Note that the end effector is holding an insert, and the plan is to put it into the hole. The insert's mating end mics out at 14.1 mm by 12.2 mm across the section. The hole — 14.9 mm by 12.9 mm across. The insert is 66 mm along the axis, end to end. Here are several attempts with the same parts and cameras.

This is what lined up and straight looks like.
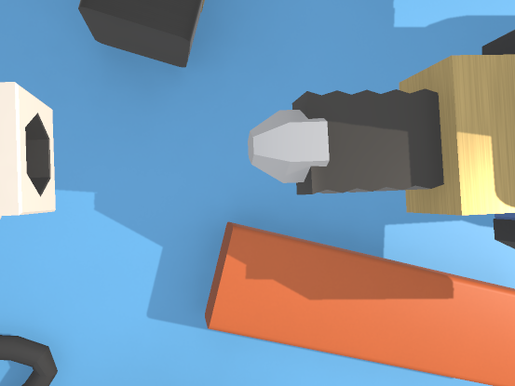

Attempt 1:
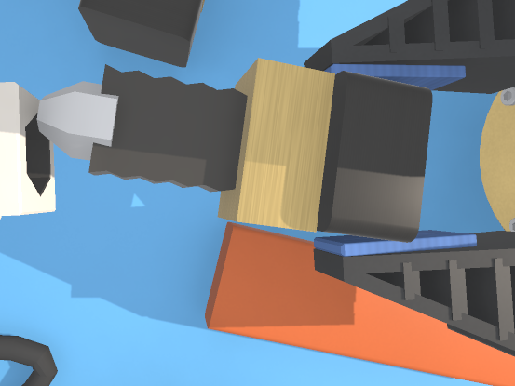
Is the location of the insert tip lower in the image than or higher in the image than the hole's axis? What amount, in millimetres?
7 mm higher

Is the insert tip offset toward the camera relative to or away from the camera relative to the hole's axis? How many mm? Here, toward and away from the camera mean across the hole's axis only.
1 mm toward

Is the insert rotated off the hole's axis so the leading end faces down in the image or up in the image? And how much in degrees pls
11° up
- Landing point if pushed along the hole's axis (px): (34, 113)

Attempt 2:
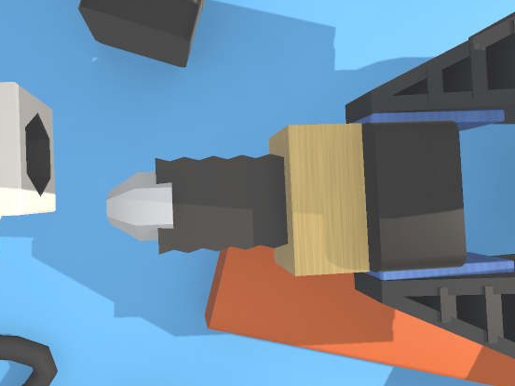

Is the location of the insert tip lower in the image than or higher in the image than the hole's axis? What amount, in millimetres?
11 mm lower

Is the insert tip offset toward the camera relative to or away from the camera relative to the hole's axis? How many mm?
8 mm away

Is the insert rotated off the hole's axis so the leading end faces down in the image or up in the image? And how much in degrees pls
0°
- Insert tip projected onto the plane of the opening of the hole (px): (55, 210)

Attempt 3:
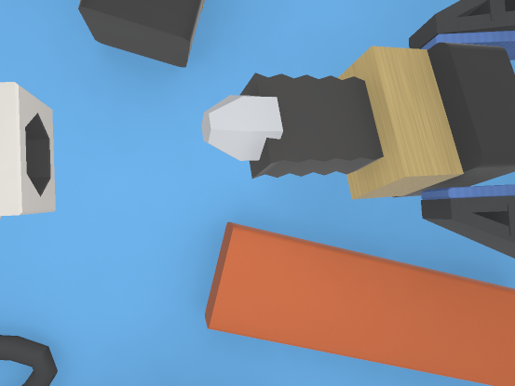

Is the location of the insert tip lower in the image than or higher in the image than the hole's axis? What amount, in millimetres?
4 mm higher

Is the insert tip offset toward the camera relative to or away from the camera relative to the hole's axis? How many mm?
2 mm away

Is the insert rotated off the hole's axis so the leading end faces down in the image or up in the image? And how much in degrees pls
1° up
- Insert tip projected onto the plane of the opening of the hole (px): (41, 132)

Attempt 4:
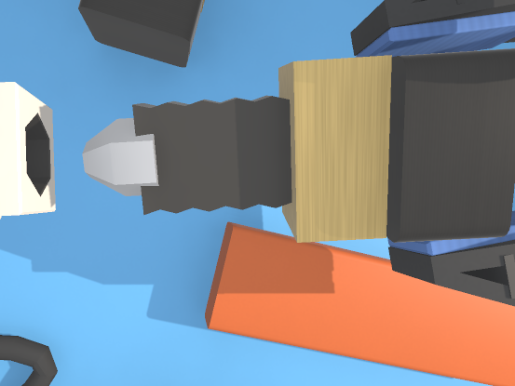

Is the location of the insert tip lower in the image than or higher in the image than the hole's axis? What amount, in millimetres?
1 mm lower

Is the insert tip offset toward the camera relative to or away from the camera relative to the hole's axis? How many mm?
1 mm toward

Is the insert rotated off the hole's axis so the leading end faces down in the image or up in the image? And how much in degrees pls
1° down
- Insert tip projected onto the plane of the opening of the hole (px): (37, 162)

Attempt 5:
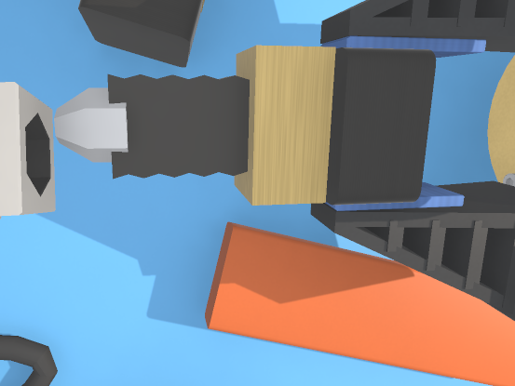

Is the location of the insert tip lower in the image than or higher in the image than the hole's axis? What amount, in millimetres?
5 mm higher

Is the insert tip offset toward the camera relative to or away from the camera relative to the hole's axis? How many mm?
3 mm away

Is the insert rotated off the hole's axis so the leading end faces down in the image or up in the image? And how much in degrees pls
1° up
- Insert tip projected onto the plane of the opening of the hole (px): (42, 126)

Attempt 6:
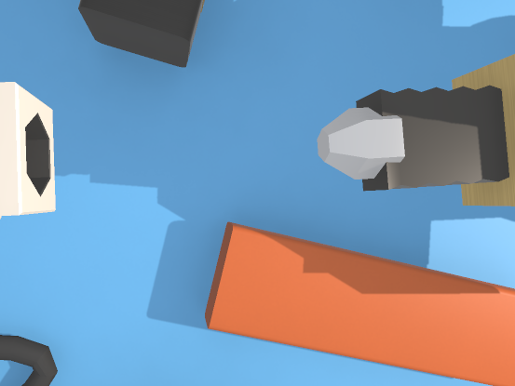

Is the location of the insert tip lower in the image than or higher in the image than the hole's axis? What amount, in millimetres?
0 mm

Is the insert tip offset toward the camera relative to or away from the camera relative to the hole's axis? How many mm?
0 mm

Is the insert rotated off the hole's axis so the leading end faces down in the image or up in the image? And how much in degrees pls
1° down
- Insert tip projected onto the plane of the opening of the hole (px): (39, 154)

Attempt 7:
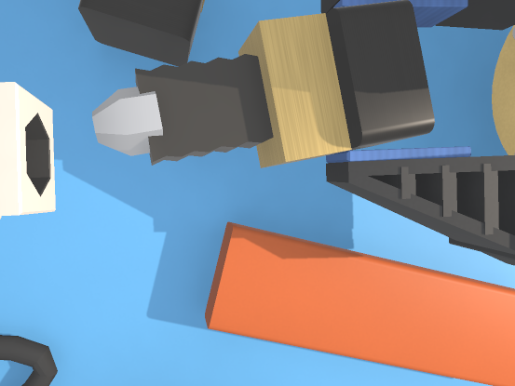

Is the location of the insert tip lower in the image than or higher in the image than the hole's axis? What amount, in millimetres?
5 mm higher

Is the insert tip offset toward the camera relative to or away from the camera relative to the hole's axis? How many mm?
10 mm away

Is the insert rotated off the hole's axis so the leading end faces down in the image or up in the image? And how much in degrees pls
8° down
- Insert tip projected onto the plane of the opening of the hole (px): (52, 128)
